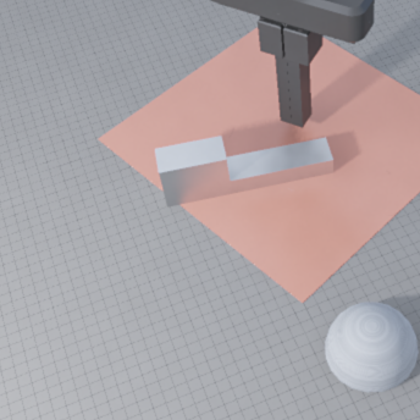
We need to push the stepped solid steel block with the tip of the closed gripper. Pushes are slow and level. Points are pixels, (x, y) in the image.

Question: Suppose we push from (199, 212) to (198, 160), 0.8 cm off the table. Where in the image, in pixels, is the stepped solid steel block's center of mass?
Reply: (227, 169)

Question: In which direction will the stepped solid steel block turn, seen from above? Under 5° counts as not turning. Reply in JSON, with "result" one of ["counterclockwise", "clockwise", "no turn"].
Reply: {"result": "clockwise"}
